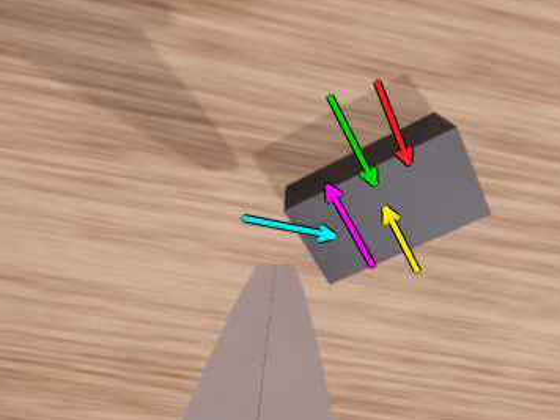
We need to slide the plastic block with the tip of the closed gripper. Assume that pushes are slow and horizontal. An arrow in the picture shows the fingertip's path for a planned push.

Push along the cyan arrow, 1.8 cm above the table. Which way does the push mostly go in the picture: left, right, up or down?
right

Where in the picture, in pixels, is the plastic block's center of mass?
(381, 199)

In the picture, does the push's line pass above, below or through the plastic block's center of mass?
Below it

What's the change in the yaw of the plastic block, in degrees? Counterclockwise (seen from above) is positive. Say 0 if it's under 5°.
16
